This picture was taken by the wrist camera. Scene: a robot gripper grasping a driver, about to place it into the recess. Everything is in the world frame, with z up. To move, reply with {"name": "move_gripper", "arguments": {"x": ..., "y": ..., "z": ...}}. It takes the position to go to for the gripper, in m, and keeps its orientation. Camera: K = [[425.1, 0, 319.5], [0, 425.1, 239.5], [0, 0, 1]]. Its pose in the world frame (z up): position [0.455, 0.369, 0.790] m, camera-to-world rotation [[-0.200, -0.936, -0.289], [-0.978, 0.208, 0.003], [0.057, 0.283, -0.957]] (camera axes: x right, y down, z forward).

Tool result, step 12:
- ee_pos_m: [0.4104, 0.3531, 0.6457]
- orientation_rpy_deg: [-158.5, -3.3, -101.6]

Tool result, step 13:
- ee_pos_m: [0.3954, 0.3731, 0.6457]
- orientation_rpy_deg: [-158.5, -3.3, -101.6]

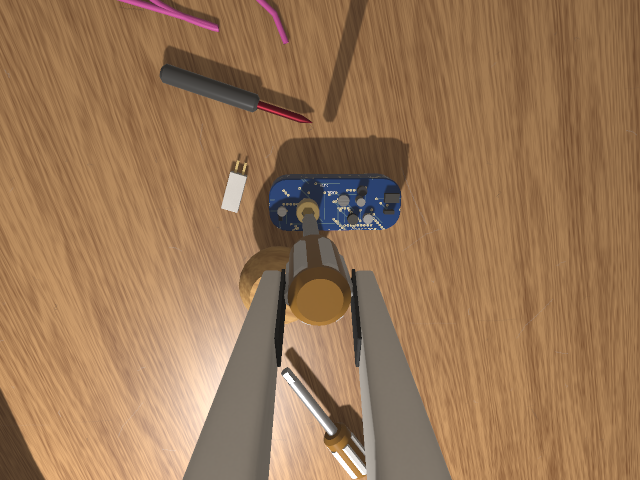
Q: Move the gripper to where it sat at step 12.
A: {"name": "move_gripper", "arguments": {"x": 0.4104, "y": 0.3531, "z": 0.6457}}

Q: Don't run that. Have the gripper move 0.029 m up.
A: {"name": "move_gripper", "arguments": {"x": 0.3954, "y": 0.3731, "z": 0.6747}}

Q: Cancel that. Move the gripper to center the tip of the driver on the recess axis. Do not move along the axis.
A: {"name": "move_gripper", "arguments": {"x": 0.3955, "y": 0.3732, "z": 0.6457}}
